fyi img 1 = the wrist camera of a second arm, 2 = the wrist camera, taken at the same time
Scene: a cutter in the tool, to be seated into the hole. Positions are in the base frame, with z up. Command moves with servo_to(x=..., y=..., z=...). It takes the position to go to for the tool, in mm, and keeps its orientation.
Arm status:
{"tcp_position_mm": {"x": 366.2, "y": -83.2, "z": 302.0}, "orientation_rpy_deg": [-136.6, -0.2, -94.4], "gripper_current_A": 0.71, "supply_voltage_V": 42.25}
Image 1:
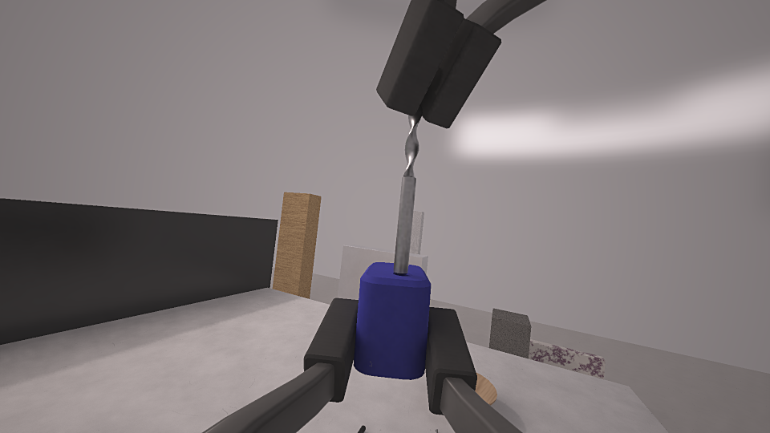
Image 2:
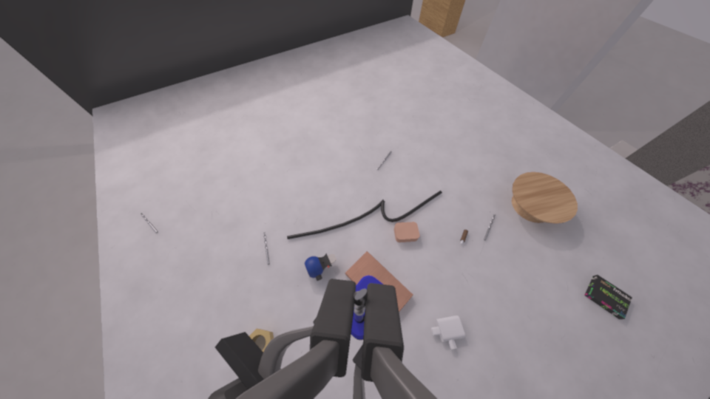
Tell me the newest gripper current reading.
0.71 A
